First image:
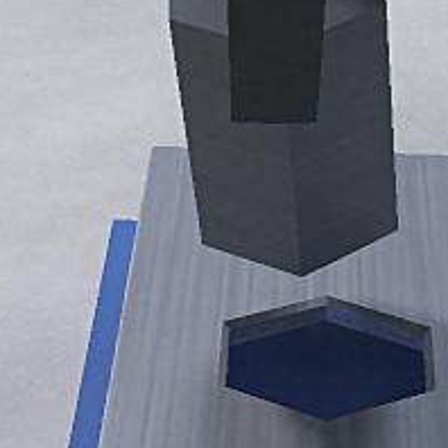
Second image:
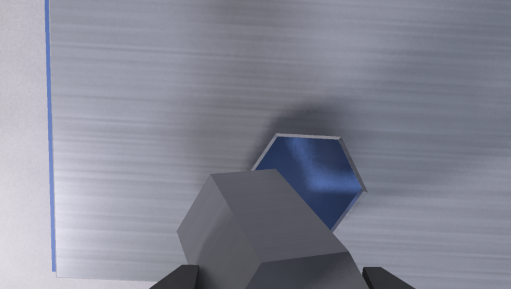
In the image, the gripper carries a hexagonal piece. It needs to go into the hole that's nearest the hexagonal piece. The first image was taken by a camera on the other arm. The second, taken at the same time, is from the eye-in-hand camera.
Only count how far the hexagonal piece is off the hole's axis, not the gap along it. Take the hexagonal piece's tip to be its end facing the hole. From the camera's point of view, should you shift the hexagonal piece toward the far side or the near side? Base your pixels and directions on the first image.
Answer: The near side
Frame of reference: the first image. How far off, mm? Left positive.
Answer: 4.8 mm
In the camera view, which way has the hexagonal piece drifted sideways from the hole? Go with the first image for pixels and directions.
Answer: To the left
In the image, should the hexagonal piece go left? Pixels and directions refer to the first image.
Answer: No
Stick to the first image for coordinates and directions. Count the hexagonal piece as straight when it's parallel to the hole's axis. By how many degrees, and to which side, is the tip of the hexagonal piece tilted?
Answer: 5° to the right
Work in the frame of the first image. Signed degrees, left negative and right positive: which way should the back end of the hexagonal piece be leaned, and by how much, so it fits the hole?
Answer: +5°
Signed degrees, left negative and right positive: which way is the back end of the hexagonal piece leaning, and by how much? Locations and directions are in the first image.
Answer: -5°
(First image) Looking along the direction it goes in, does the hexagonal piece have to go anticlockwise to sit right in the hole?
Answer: No
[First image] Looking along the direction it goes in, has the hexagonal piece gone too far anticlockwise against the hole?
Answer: Yes
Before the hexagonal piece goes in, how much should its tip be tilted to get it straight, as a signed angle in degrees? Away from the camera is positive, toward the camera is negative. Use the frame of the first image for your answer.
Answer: -16°
